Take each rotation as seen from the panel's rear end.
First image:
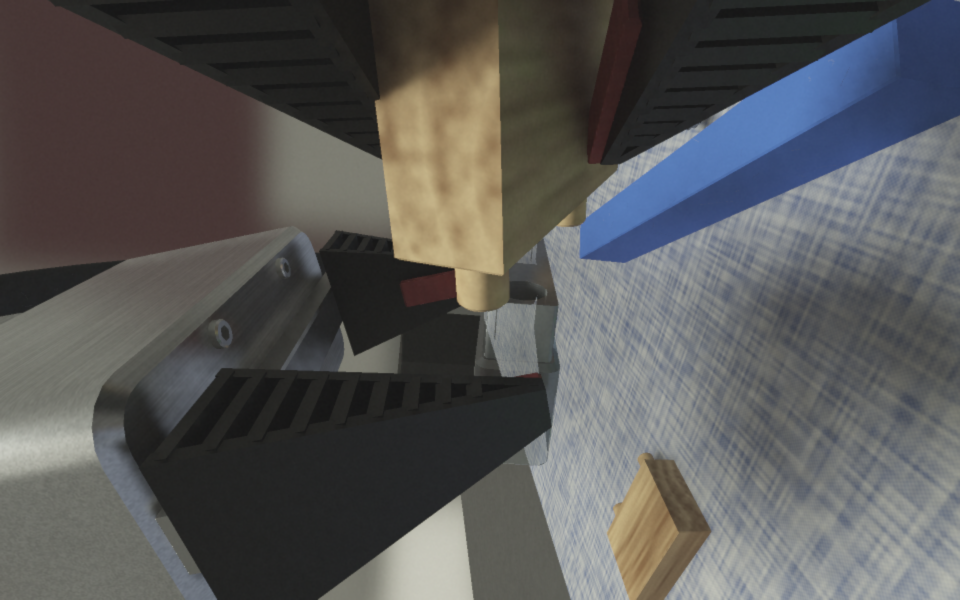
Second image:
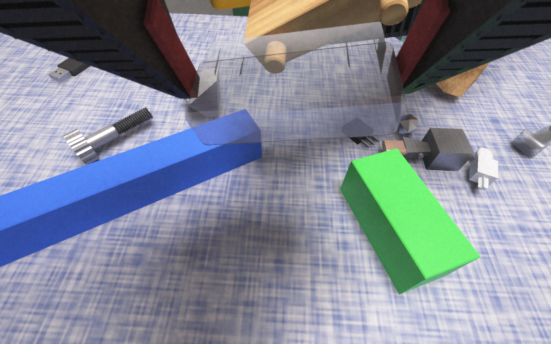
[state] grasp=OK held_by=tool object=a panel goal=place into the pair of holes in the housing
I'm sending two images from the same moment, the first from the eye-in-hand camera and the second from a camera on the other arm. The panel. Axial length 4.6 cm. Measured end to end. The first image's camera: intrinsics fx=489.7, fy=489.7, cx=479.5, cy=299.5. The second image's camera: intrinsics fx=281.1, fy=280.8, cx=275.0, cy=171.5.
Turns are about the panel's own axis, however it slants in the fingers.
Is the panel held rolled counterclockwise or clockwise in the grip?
Clockwise
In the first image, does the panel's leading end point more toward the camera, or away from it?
Away
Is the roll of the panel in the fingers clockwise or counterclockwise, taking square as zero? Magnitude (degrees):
23° clockwise
